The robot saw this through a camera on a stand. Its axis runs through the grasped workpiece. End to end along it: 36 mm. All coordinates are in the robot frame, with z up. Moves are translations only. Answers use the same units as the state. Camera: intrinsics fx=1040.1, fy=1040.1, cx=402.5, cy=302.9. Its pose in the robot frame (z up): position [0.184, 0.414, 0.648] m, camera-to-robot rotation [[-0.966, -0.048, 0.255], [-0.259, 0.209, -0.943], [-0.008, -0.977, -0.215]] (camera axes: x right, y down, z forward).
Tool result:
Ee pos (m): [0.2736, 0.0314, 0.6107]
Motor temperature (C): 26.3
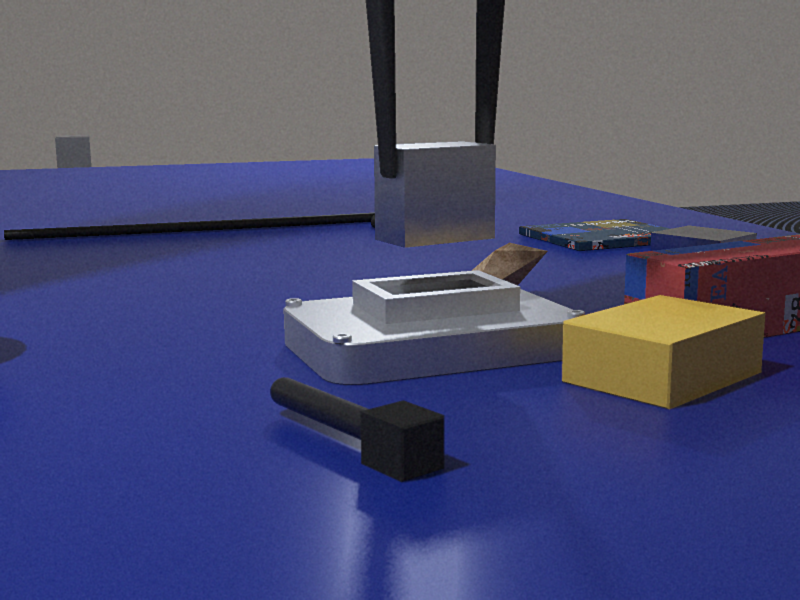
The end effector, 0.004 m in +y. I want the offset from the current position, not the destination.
[0.0000, 0.0040, 0.0000]
